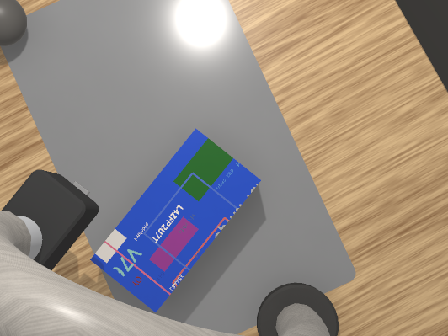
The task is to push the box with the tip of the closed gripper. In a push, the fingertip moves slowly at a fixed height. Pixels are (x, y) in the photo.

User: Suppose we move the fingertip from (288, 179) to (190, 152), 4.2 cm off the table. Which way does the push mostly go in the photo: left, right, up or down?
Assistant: left

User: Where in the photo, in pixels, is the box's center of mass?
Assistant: (178, 219)

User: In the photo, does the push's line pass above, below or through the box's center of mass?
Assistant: Above it

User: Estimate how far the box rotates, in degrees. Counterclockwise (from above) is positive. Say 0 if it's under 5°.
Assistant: 27
